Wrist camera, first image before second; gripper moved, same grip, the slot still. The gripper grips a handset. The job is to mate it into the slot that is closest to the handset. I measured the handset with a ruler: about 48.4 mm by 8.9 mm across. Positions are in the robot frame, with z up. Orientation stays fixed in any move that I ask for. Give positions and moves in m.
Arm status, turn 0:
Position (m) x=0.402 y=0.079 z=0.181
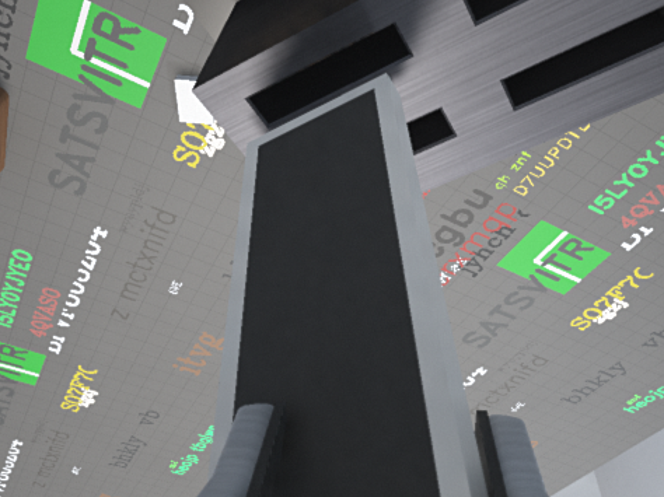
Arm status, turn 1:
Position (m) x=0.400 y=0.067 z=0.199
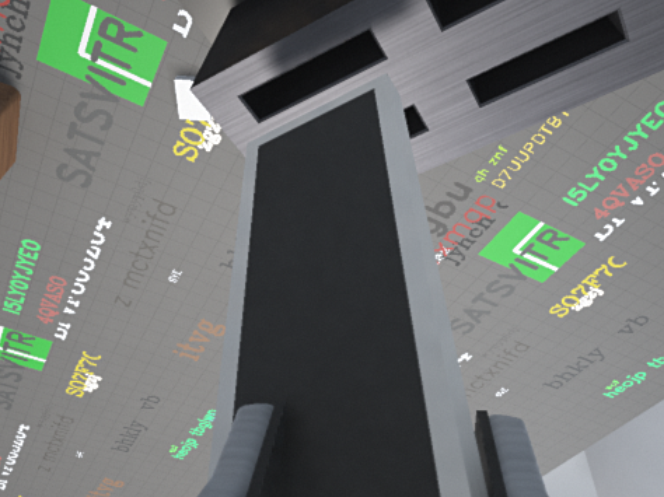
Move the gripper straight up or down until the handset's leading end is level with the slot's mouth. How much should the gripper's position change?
x=0.000 y=0.000 z=-0.025
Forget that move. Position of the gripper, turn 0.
x=0.402 y=0.079 z=0.181
